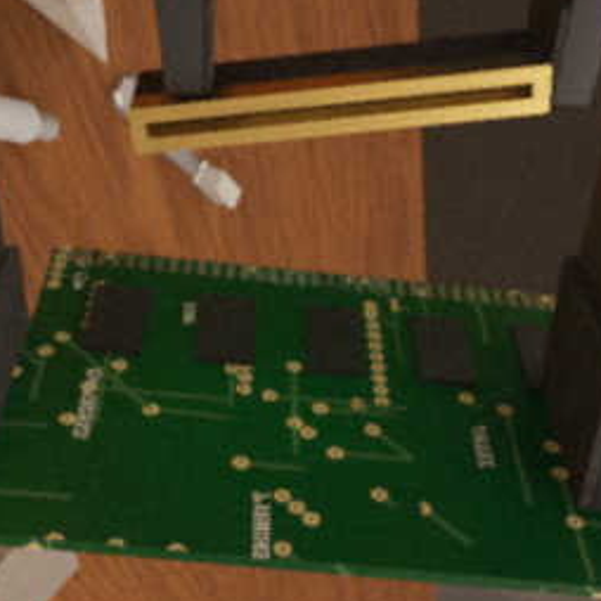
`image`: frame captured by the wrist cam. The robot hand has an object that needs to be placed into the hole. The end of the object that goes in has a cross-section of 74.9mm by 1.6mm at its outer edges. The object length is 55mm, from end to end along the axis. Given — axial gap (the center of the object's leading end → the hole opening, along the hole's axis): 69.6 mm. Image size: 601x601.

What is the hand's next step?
Swing the object's back end 2° closer to the camera, pivoting on its leading end. Twist it 12° counterclockwise, as seen from its back end. Move the object 6.7 mm right and 4.2 mm farther from the camera. Then push it straight in.
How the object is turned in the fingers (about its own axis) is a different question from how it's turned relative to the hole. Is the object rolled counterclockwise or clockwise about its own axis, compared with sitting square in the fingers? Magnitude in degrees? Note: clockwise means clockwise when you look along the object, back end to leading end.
6° clockwise
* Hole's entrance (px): (337, 111)
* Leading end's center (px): (318, 275)
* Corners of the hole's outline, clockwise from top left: (145, 123), (534, 82), (533, 98), (148, 139)
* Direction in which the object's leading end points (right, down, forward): [0.02, -0.63, 0.77]
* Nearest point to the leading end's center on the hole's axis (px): (368, 293)
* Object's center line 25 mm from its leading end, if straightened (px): (328, 378)
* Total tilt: 3°
